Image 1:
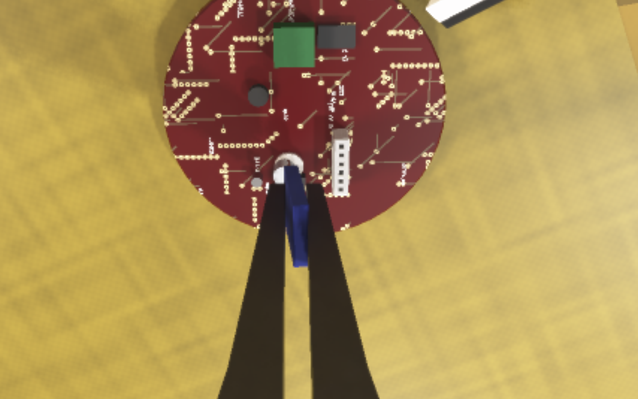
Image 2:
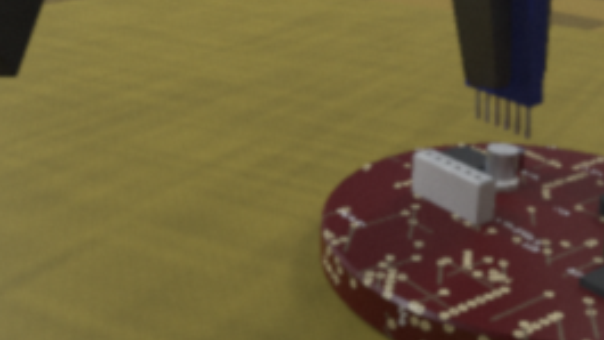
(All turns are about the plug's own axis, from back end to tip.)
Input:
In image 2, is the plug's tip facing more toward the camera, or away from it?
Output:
Away
